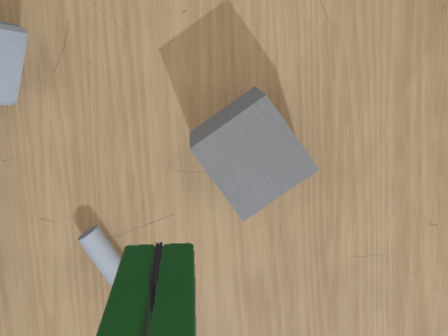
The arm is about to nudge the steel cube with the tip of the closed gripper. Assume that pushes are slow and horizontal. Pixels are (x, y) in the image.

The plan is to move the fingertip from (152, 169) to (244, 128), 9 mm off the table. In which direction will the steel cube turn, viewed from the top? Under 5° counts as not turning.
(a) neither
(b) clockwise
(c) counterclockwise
b
